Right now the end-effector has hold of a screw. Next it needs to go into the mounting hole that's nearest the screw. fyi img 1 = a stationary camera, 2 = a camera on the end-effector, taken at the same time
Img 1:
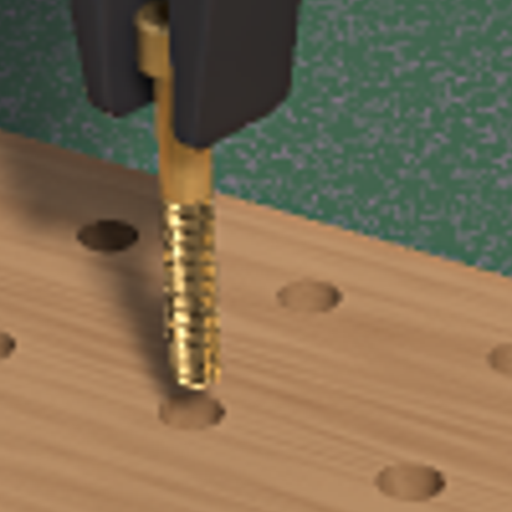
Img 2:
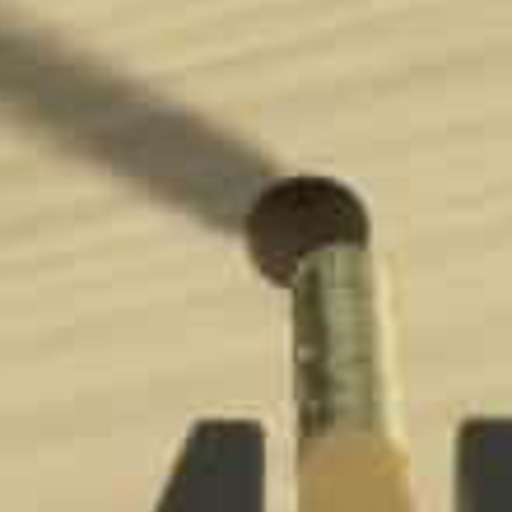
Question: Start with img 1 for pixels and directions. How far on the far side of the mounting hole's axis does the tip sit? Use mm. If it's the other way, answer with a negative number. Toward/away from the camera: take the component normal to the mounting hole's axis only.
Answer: -1.7

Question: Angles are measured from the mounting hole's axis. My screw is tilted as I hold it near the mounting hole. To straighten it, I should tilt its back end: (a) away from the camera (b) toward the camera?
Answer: b

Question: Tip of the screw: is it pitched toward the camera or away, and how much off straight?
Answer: Toward, 1.9°

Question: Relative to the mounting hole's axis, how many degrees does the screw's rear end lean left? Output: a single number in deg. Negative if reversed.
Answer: +2.2

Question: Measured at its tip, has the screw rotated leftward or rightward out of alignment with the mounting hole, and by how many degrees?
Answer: Rightward, 2.2°
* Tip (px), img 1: (195, 374)
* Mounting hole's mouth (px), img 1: (191, 412)
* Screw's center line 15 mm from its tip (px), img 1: (190, 259)
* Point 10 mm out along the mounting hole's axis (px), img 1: (190, 338)
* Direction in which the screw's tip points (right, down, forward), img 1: [0.01, 0.88, 0.47]
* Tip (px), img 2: (342, 289)
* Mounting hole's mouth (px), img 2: (307, 234)
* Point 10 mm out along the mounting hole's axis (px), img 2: (319, 303)
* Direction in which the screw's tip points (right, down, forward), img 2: [0.02, -0.46, 0.89]
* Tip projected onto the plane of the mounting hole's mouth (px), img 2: (334, 246)
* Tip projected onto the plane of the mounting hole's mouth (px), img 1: (196, 420)

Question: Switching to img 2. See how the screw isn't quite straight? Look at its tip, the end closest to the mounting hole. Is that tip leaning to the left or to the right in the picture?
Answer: Right

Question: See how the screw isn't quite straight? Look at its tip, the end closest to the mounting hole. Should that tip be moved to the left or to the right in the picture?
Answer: Left
